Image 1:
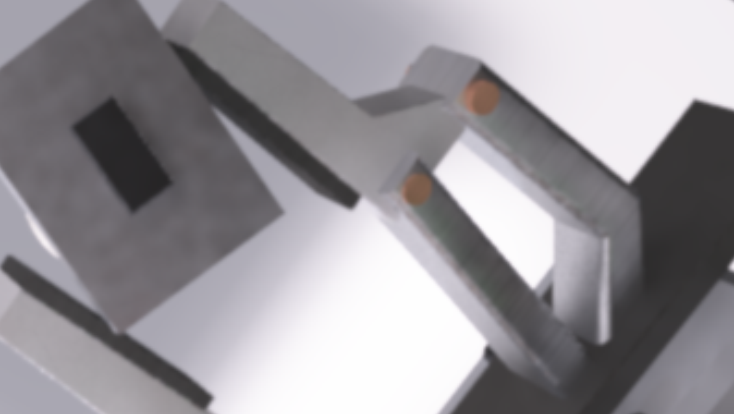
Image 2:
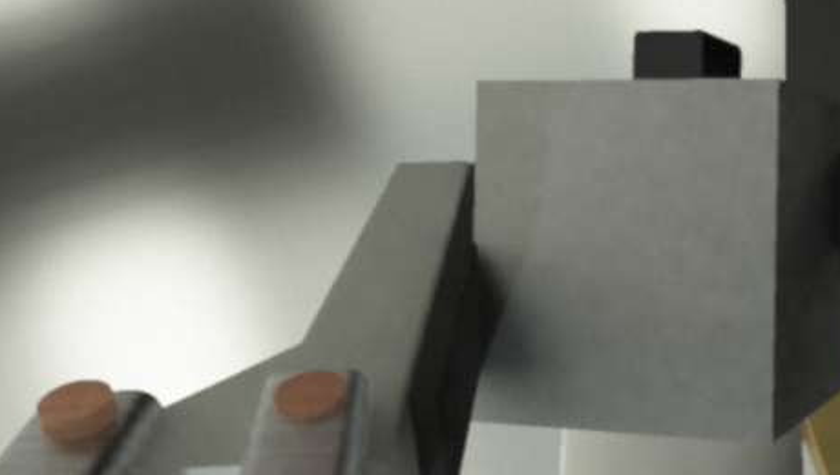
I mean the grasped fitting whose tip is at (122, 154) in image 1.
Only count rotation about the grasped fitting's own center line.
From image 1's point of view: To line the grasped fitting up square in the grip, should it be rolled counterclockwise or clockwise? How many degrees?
Counterclockwise, 19°
